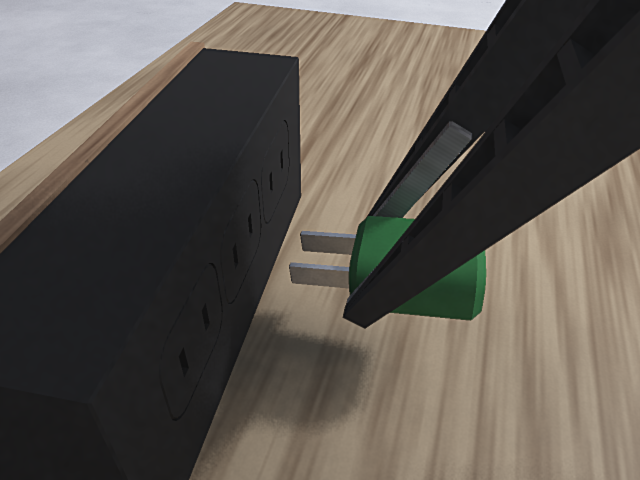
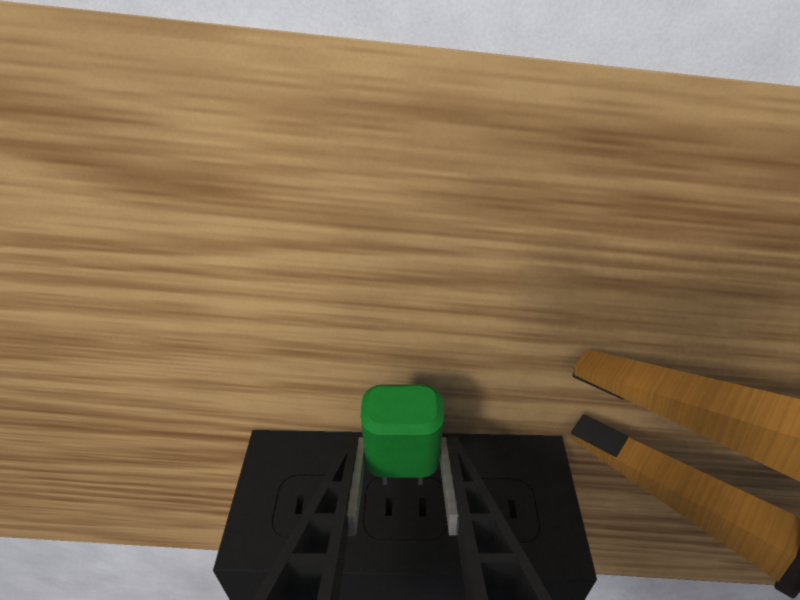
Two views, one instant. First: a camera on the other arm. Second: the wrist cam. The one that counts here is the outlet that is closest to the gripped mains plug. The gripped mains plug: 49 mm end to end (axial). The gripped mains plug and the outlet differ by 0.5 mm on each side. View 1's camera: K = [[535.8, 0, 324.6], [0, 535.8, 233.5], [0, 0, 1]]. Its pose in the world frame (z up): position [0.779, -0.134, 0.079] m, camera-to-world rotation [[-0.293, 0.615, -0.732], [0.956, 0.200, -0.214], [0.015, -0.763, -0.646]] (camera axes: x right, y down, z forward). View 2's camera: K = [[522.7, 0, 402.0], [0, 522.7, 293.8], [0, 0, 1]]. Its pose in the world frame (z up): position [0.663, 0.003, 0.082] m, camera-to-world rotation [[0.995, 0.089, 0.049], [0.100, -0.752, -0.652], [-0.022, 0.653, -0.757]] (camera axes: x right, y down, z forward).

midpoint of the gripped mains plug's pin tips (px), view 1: x=296, y=256
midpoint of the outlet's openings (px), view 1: x=243, y=240
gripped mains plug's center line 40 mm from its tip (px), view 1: x=447, y=268
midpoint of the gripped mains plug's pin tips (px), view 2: x=402, y=476
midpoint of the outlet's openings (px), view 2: x=405, y=506
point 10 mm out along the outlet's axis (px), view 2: x=405, y=493
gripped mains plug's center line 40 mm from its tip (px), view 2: x=402, y=419
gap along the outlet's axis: 14.2 mm
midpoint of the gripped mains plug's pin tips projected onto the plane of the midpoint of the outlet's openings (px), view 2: x=402, y=496
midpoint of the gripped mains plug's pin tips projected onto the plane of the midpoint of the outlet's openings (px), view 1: x=245, y=248
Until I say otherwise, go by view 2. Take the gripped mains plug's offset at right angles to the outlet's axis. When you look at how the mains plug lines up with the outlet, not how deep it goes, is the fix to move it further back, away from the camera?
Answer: No
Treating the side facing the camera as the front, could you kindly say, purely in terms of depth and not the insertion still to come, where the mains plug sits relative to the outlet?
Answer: Behind it
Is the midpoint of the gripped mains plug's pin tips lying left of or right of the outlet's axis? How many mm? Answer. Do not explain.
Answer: left, 1.2 mm
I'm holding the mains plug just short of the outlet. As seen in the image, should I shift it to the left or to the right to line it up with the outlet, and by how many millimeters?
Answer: To the right, 1.2 mm
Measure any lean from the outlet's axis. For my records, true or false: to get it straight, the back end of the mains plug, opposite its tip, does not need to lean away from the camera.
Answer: False
